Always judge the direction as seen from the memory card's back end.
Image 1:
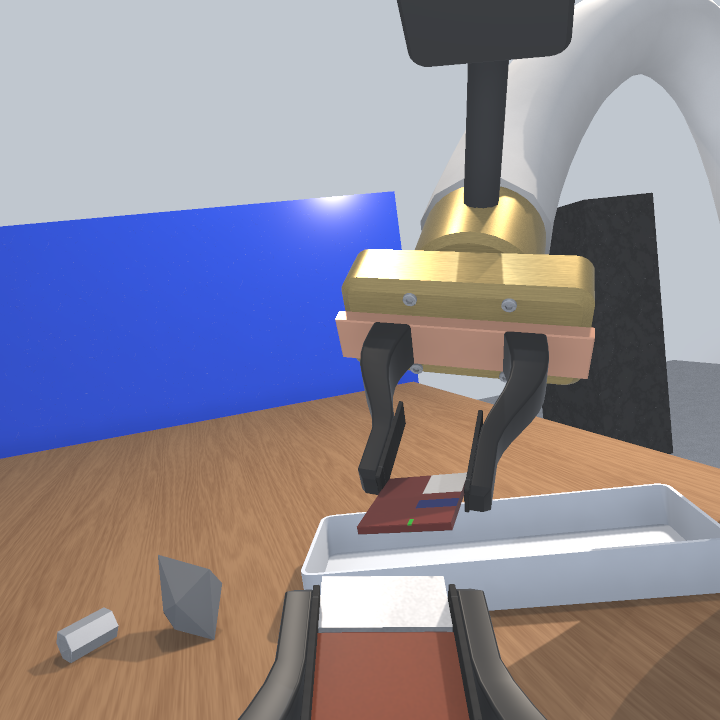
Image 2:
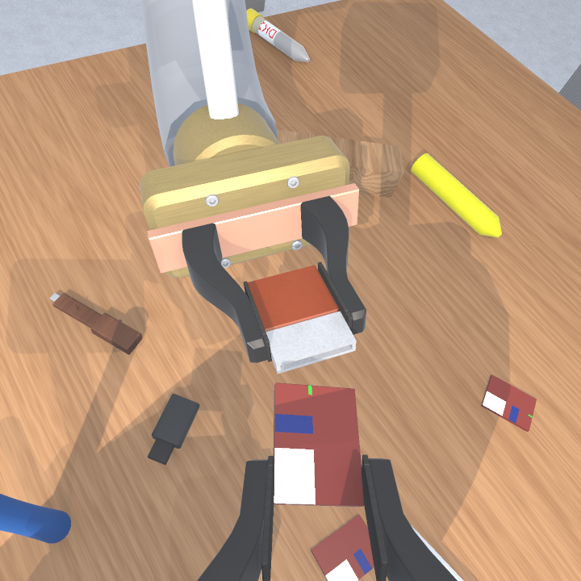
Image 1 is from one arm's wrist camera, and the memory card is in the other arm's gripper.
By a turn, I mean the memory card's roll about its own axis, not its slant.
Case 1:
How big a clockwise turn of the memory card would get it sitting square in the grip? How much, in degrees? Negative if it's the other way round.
-14
